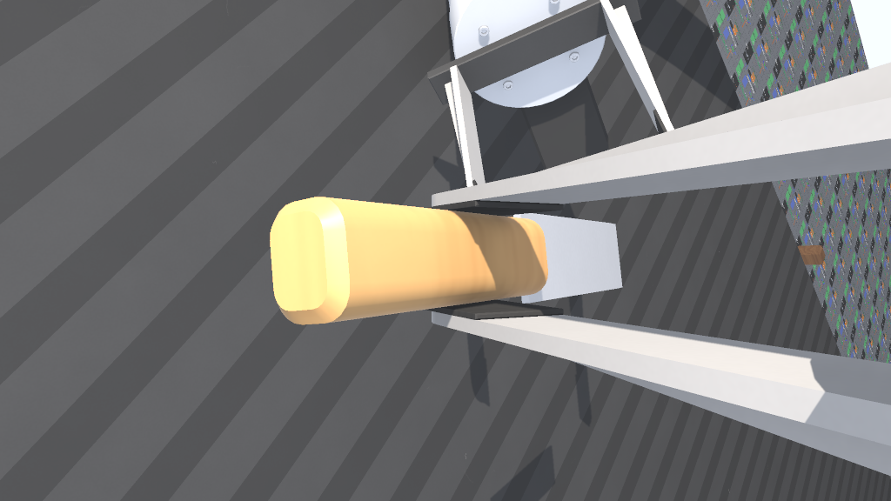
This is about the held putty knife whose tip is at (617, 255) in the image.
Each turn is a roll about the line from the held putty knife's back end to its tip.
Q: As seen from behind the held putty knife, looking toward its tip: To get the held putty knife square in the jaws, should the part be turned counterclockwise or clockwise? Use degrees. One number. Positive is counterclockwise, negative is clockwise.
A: -6
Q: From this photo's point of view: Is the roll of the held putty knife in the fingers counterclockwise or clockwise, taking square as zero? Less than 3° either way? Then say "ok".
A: Counterclockwise
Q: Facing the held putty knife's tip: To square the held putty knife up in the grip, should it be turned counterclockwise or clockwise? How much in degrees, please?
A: 6° counterclockwise
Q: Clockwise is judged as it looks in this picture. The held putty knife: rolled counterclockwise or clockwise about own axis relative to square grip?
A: Counterclockwise
